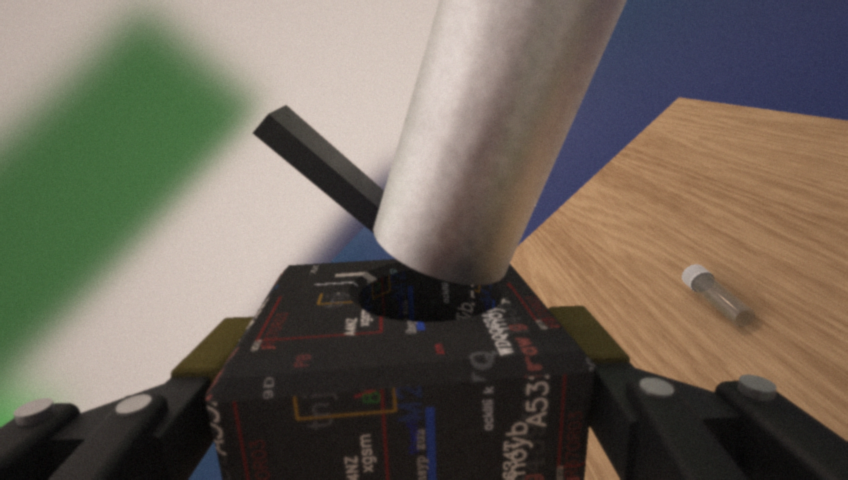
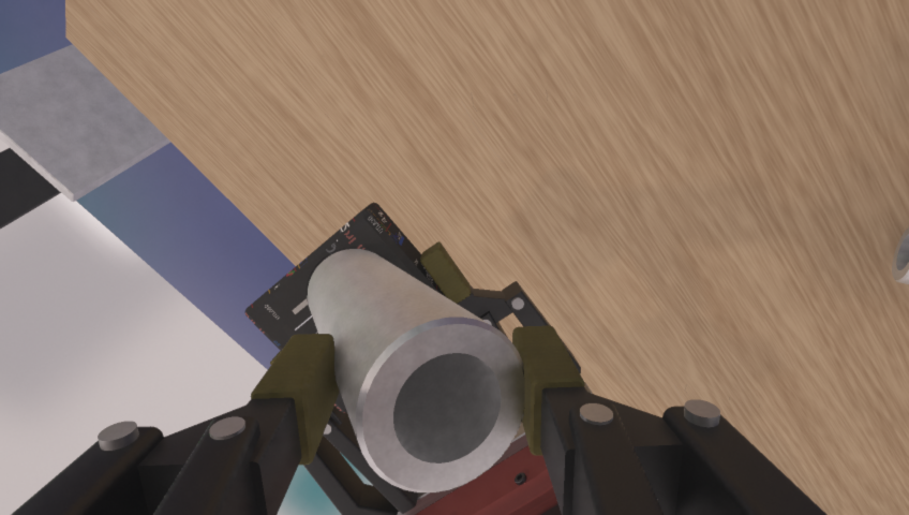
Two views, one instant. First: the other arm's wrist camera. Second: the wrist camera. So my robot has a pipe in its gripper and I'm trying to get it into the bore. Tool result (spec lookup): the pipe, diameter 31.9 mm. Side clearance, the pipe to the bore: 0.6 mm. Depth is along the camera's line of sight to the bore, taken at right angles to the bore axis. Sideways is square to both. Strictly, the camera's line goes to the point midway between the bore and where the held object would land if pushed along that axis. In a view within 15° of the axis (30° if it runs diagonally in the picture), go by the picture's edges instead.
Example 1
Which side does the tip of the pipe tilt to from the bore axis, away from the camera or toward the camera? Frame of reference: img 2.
Away

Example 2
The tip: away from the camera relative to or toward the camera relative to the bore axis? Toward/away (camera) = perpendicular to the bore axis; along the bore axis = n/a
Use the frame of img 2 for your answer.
Toward

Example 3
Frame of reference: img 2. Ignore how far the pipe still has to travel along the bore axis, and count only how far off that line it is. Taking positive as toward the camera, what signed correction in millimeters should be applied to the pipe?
-4 mm

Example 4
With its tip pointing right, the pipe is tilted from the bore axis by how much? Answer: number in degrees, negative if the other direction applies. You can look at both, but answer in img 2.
-14.9
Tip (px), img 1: x=440, y=245
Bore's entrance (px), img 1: x=429, y=285
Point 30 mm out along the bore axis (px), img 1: x=425, y=153
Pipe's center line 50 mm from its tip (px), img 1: x=525, y=13
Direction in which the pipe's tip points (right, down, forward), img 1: [-0.30, 0.87, 0.40]
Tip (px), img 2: x=354, y=293
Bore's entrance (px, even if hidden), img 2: x=356, y=295
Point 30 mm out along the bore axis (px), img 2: x=339, y=325
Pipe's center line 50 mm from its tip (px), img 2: x=387, y=334
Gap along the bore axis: 9 mm
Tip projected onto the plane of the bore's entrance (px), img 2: x=358, y=286
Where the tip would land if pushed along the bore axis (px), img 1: x=441, y=280

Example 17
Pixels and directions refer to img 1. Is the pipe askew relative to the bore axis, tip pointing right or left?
Left

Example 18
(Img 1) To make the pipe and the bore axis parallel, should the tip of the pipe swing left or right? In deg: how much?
Right, 19.3°
